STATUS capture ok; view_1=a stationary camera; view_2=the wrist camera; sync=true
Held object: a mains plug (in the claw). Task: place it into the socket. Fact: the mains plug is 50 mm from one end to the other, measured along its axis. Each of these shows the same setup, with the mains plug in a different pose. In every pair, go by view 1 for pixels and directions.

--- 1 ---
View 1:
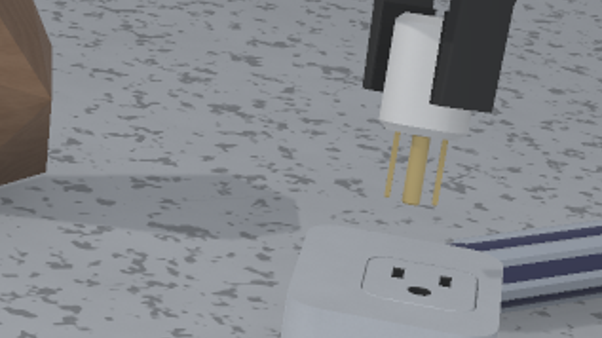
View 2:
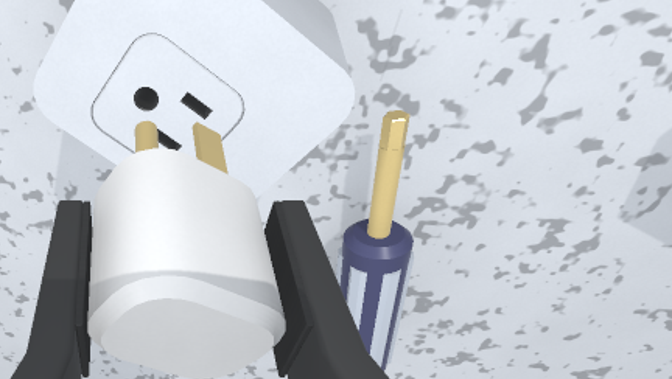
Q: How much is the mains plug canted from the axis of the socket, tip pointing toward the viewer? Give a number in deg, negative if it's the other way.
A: 13
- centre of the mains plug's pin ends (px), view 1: (410, 202)

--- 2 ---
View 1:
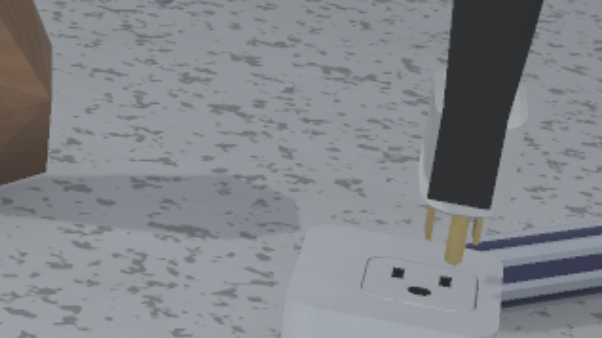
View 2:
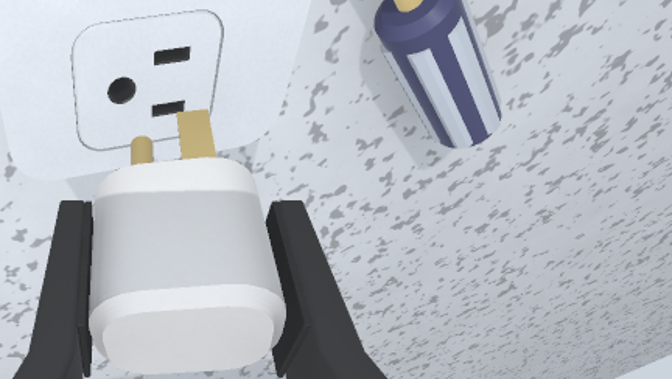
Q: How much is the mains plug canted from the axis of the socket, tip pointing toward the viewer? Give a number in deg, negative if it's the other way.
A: -16
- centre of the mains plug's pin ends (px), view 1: (451, 247)

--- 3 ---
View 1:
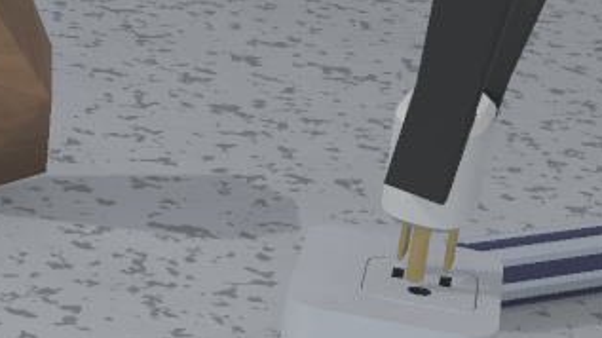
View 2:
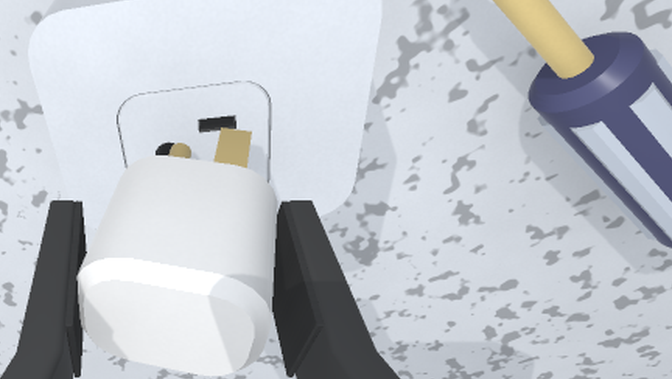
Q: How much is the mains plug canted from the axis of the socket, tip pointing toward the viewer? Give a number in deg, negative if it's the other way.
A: -9
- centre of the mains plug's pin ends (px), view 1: (419, 269)

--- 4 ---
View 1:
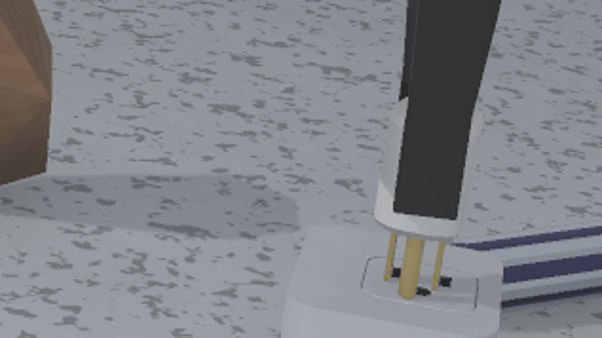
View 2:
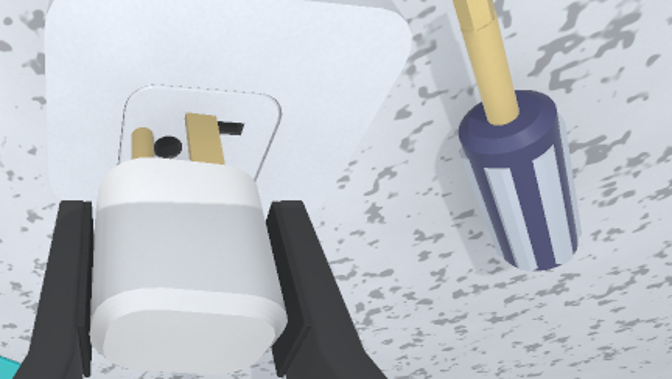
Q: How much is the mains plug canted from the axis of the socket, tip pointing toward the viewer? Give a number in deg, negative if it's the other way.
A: 0
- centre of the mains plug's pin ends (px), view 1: (408, 288)
